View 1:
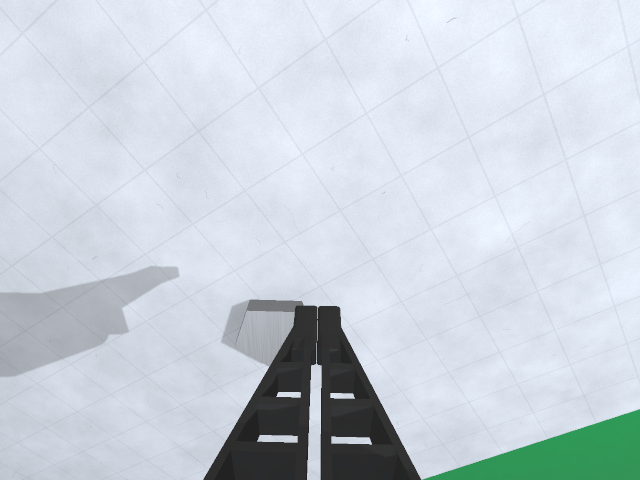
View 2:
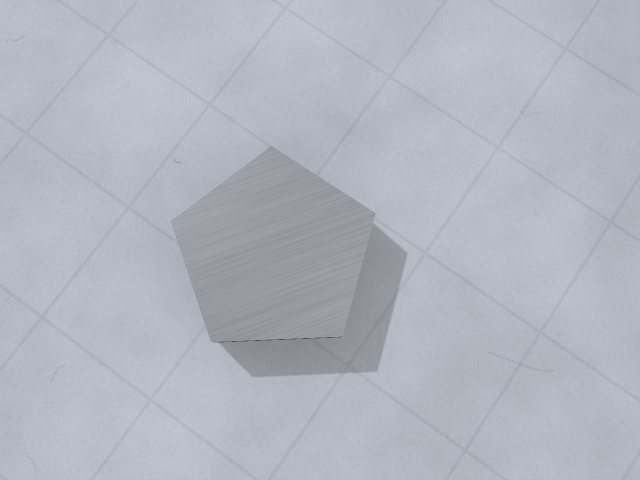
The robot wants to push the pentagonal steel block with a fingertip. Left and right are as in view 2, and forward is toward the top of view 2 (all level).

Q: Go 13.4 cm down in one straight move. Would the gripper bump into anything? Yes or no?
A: Yes
